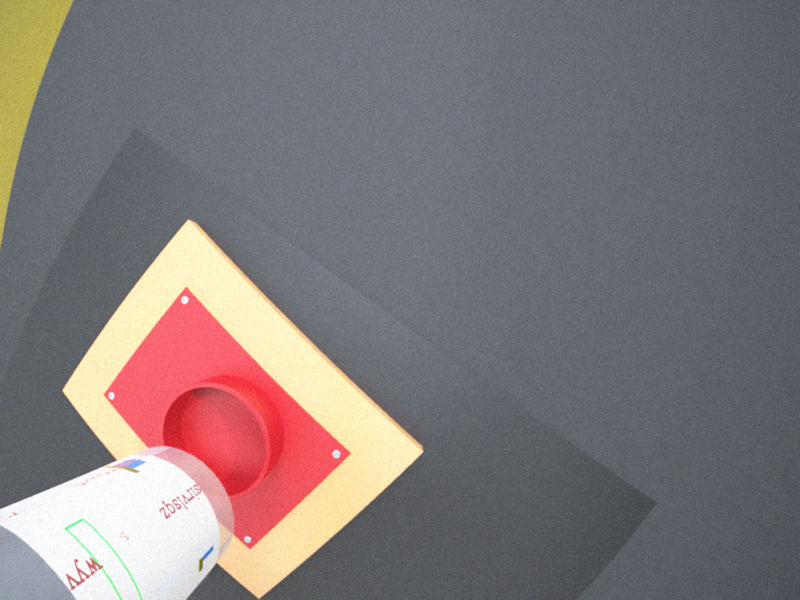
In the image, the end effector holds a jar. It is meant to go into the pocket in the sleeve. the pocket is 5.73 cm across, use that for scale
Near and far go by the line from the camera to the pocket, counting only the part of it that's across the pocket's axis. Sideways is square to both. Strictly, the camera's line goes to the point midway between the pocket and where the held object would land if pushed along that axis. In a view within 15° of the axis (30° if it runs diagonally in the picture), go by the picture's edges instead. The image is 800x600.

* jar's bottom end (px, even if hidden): [175, 508]
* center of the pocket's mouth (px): [211, 443]
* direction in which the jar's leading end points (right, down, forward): [0.01, 0.07, 1.00]
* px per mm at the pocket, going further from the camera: 1.7
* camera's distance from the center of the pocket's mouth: 23.6 cm
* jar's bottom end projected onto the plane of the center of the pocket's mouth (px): [214, 475]
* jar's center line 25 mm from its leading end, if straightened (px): [146, 532]
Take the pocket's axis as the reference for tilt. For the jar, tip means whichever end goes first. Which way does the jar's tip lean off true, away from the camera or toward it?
Away
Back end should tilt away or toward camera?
away
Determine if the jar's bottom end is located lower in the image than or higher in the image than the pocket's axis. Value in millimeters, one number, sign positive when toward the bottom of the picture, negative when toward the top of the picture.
13.5
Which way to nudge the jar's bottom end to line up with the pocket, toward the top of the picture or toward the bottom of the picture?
up
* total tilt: 3 degrees
